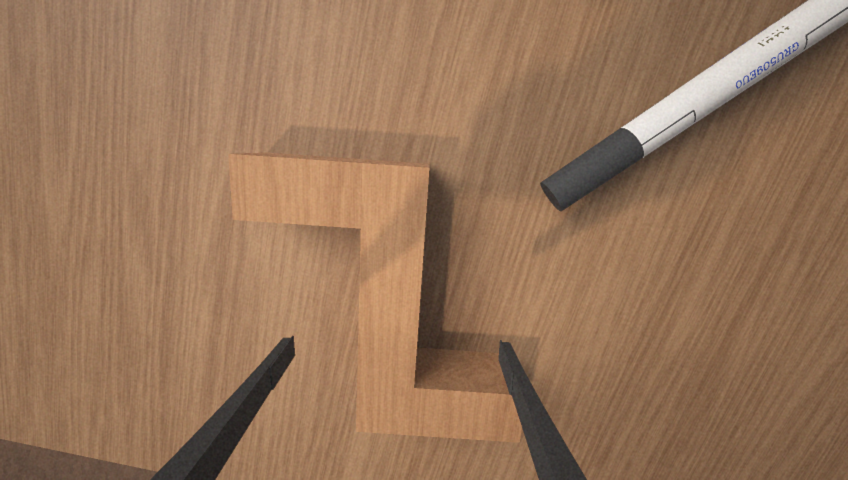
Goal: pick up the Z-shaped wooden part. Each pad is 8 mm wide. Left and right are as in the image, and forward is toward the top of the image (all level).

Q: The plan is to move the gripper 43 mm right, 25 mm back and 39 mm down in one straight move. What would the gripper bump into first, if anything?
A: The Z-shaped wooden part

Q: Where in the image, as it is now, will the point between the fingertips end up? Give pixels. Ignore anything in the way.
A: (496, 350)
